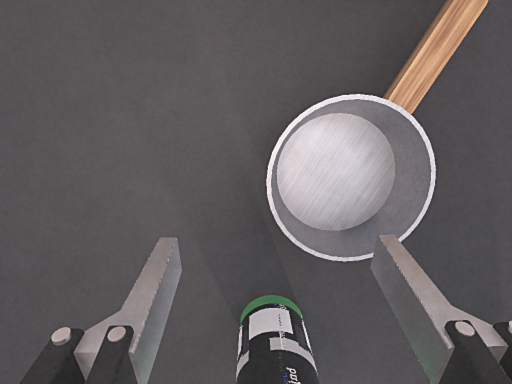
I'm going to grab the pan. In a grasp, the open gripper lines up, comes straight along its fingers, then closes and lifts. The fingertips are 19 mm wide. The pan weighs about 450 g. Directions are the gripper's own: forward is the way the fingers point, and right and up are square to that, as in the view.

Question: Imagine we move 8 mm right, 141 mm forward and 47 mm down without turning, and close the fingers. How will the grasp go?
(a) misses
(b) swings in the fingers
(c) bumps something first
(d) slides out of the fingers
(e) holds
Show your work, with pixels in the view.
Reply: Open fingertips: (226, 198) and (318, 196)
Their height above the table: 9 mm
Way in: clear.
The fingers overlap it by 42 mm from their tips.
Width at the pads: 15 mm
Once gripped, the pads press on it about 30° from head-on.
Weight: about 450 g
Center of mass: (344, 170)
That's more twist than the pads can resist.
Answer: b

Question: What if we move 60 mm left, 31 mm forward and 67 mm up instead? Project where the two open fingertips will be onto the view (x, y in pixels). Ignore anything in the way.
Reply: (34, 84) and (234, 83)

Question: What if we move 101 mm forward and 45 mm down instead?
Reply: (213, 218) and (318, 217)

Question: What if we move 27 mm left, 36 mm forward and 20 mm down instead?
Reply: (150, 242) and (299, 241)

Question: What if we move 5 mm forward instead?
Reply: (182, 247) and (369, 245)
